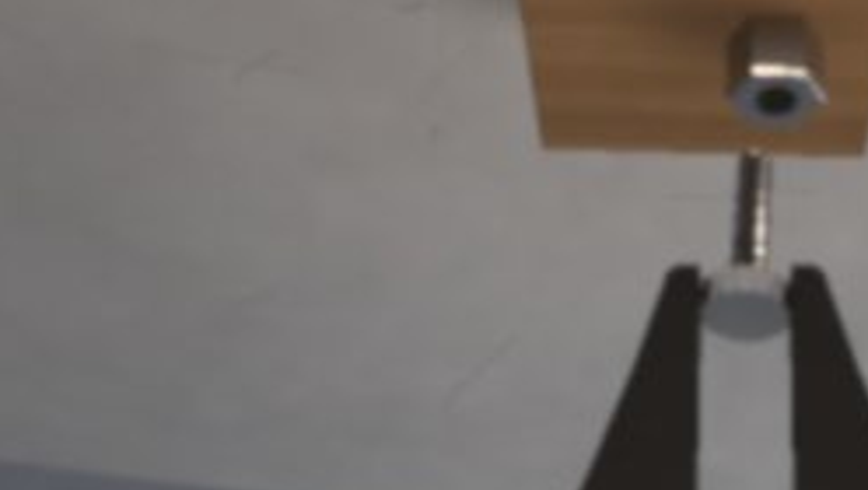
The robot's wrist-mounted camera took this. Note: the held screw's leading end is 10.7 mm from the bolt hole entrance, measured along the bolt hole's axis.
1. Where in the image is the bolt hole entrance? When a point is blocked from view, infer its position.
(776, 101)
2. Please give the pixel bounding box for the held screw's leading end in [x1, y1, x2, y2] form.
[737, 151, 772, 174]
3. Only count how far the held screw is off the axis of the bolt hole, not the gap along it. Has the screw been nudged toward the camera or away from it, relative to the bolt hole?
Toward it
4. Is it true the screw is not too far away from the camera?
Yes
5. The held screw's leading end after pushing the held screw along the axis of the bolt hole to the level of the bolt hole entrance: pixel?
(754, 90)
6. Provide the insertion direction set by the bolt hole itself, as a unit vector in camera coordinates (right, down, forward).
[0.00, -0.86, 0.51]
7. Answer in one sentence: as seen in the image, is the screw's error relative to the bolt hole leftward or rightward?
Its error is leftward.
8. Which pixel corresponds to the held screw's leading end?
(755, 163)
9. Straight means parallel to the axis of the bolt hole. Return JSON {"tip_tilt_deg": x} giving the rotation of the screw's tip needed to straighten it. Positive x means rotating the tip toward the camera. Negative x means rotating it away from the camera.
{"tip_tilt_deg": 4.5}
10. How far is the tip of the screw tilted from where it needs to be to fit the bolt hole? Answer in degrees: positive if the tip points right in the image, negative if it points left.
+3.1°
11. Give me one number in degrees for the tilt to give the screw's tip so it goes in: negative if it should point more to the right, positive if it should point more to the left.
+3.1°
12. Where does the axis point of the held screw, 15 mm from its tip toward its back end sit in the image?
(748, 269)
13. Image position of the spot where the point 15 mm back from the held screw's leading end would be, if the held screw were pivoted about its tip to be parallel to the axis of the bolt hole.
(755, 275)
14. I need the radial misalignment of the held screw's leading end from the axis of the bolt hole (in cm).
0.3
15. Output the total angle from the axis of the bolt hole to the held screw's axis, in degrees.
5.4
